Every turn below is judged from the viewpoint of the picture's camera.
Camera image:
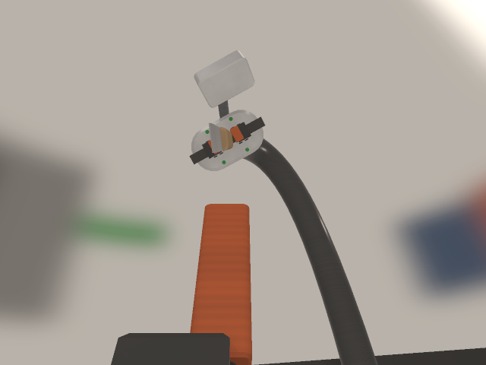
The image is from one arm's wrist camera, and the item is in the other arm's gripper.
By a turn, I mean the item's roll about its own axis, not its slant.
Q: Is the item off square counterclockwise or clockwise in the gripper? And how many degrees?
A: Clockwise, 22°
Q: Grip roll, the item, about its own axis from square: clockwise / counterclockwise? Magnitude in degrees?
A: Clockwise, 22°
